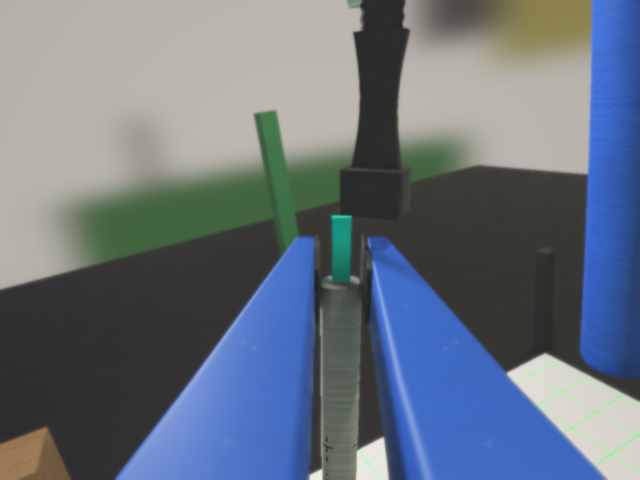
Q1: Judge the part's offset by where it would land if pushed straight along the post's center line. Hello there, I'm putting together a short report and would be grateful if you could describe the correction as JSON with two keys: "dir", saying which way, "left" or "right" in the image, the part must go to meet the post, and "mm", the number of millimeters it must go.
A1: {"dir": "left", "mm": 8.6}
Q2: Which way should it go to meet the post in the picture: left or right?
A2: Left
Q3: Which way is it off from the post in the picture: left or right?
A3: Right
